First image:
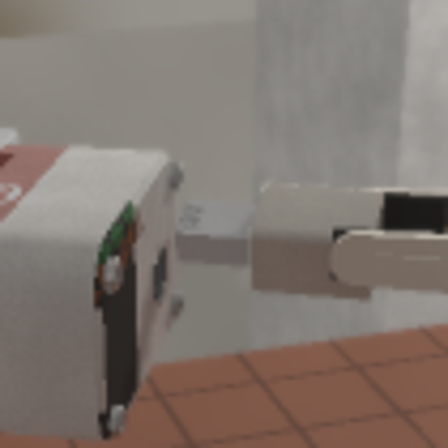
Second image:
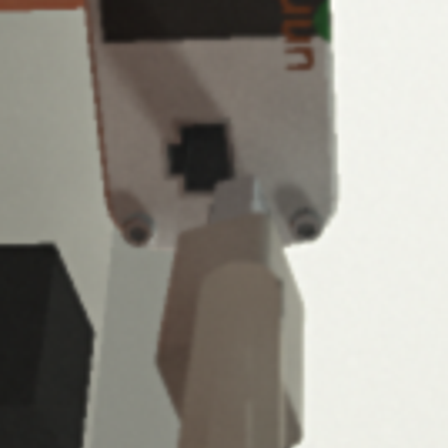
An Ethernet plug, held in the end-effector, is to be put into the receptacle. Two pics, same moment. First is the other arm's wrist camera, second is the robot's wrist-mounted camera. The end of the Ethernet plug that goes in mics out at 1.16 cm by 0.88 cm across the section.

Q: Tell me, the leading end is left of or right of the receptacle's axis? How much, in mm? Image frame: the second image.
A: right, 7.6 mm
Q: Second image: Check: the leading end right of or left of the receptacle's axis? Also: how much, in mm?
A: right, 7.6 mm
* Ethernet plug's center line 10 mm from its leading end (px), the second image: (243, 249)
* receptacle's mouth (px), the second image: (204, 158)
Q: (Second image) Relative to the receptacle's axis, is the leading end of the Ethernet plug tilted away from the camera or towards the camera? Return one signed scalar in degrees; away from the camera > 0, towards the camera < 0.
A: +0.9
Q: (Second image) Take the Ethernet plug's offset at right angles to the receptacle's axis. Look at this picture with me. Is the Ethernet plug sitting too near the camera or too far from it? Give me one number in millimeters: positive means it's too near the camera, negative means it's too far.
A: -6.2 mm
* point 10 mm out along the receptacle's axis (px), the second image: (199, 197)
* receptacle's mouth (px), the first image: (160, 273)
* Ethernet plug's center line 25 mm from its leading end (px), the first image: (307, 240)
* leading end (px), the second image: (247, 208)
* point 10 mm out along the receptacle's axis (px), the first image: (210, 276)
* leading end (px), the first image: (181, 229)
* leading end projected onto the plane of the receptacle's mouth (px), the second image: (248, 197)
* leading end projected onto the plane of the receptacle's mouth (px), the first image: (167, 228)
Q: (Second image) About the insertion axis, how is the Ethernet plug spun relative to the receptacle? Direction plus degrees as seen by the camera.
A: CCW 15.3°
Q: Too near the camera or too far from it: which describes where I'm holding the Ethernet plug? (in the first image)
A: Too far from it.
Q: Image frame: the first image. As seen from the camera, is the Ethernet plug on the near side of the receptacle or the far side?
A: far
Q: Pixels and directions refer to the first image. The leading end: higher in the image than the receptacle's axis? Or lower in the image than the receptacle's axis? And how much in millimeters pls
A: higher, 8.7 mm
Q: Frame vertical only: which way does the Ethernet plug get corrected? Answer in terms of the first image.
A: Toward the bottom
